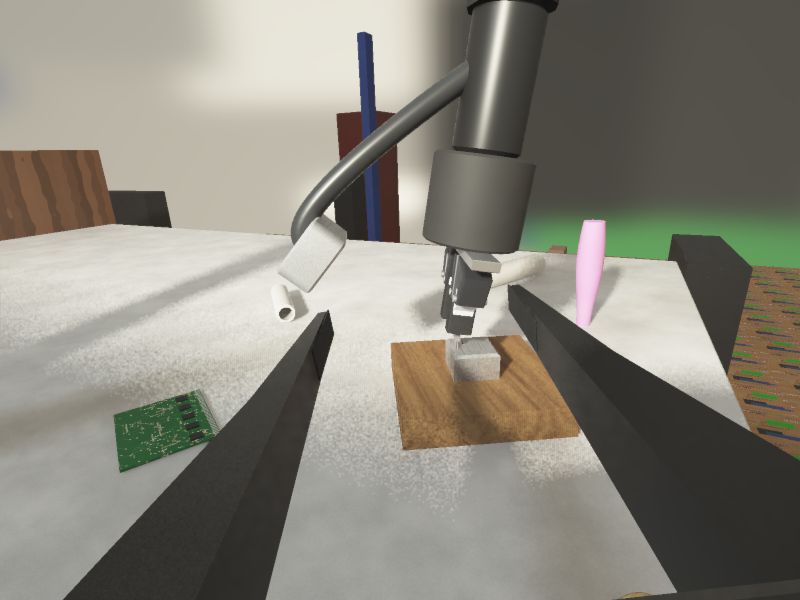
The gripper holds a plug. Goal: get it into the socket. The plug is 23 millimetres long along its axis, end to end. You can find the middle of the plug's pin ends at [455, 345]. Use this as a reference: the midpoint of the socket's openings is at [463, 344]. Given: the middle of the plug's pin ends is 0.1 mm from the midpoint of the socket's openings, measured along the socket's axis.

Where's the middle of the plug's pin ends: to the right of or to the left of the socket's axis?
left
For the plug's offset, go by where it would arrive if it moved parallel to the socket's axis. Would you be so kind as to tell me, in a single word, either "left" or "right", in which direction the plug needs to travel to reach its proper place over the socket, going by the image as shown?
right
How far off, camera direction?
2.9 mm too close to the camera.
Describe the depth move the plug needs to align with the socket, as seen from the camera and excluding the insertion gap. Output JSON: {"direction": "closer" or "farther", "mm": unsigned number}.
{"direction": "farther", "mm": 2.9}
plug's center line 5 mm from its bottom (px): [455, 338]
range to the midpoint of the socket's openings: 31.3 cm
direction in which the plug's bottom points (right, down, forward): [0.03, 0.95, 0.32]
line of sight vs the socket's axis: 65°
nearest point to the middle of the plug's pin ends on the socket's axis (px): [463, 343]
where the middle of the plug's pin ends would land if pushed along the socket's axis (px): [455, 345]
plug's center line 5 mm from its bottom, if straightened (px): [455, 338]
